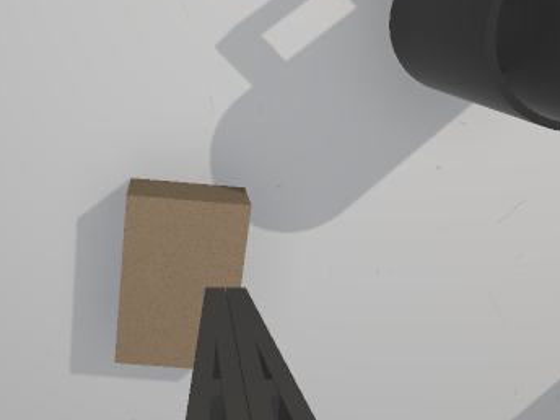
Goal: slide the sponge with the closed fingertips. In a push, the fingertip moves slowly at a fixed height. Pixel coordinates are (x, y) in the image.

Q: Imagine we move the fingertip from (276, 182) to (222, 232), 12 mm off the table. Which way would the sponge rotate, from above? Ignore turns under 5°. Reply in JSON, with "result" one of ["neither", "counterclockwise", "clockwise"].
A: {"result": "counterclockwise"}
